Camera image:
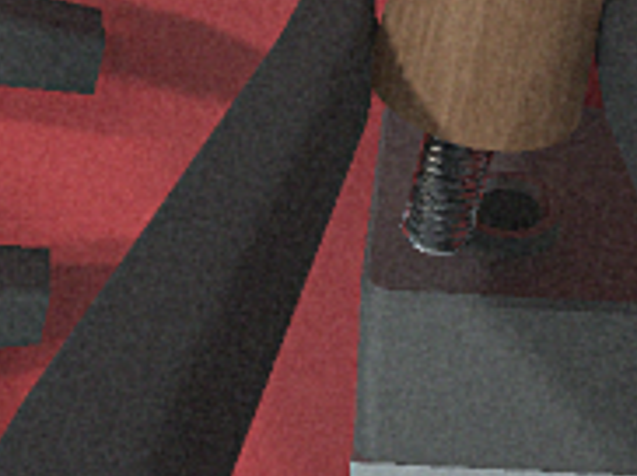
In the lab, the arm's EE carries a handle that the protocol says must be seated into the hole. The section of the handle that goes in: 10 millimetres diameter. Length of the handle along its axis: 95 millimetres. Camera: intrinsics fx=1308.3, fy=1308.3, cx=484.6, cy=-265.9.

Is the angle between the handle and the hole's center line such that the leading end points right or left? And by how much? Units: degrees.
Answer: 10° left
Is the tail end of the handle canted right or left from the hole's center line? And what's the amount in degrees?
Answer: 10° right
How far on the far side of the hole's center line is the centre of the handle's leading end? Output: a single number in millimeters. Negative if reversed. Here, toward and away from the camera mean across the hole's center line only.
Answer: -12
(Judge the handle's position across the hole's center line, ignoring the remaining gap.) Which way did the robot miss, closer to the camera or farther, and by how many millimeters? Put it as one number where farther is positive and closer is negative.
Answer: -12 mm
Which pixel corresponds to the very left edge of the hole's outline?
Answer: (472, 200)
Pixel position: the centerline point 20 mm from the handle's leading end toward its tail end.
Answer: (467, 109)
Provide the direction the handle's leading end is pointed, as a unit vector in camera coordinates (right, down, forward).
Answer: [-0.23, 0.94, 0.26]
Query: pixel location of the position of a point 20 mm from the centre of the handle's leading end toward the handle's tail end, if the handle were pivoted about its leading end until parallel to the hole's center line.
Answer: (443, 106)
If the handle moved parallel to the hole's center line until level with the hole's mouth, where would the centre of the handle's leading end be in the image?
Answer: (434, 249)
